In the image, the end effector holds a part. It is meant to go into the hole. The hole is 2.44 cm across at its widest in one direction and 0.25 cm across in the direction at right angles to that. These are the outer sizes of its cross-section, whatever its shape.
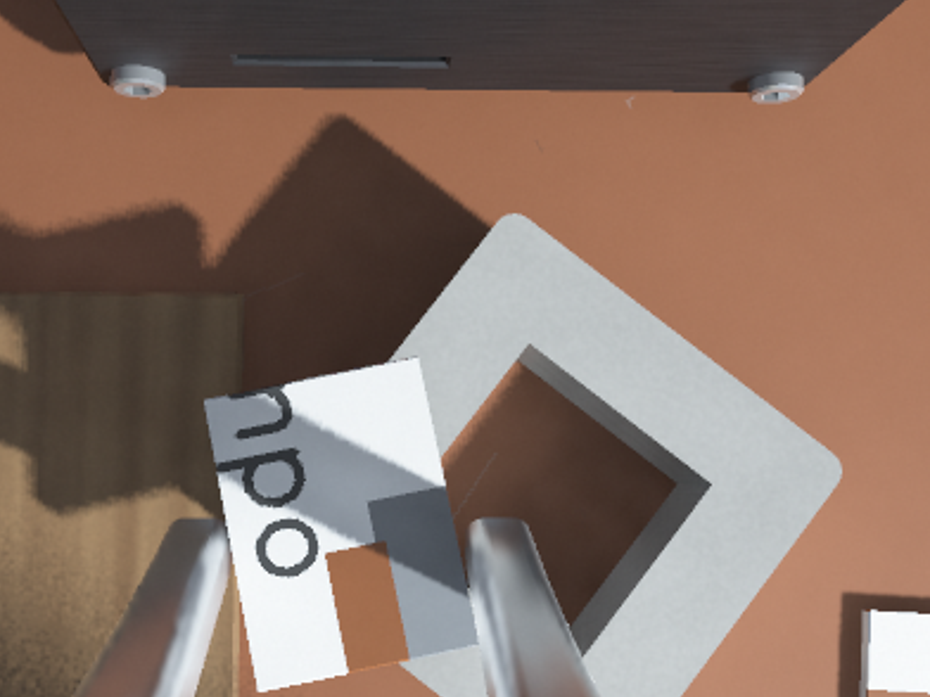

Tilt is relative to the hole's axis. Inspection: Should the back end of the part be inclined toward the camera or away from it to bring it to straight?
The back end should be inclined 5° away from the camera.

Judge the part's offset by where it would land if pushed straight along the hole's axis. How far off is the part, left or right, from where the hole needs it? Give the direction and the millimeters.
3.3 mm left

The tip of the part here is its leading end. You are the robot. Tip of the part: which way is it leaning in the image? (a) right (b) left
b

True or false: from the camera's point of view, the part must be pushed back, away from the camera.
True
